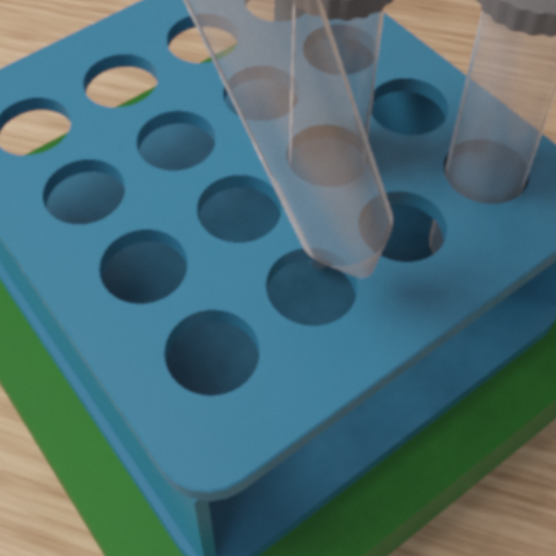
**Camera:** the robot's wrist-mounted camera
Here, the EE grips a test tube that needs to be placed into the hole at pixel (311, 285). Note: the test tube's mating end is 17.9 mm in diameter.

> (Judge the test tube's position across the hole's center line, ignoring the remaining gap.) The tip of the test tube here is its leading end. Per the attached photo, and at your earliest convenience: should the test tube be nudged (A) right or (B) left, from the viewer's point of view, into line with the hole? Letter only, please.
B

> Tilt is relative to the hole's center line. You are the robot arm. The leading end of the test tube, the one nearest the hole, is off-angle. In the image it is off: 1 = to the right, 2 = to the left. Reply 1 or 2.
1

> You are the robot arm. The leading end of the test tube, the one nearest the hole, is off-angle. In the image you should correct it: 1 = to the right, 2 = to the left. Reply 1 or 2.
2

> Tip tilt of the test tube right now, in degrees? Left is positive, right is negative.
-16°

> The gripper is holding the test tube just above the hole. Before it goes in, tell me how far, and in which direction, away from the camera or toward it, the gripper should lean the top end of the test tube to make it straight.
4 degrees, away from the camera

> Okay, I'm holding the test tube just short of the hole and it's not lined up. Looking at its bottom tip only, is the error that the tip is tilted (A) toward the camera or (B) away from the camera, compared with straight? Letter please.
B

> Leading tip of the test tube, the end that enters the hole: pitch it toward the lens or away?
Toward the lens
